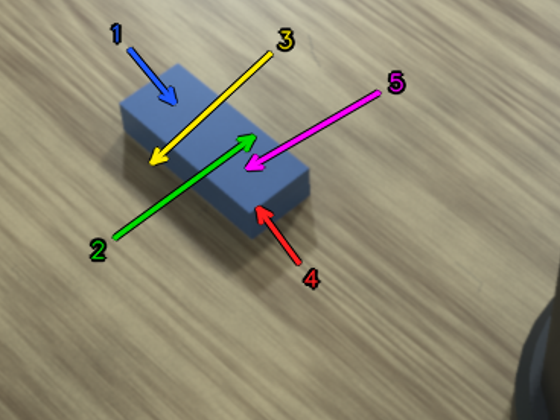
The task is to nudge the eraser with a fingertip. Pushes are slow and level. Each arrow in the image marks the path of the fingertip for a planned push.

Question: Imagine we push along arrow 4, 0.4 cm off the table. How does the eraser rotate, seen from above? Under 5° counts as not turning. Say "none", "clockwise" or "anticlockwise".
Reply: none
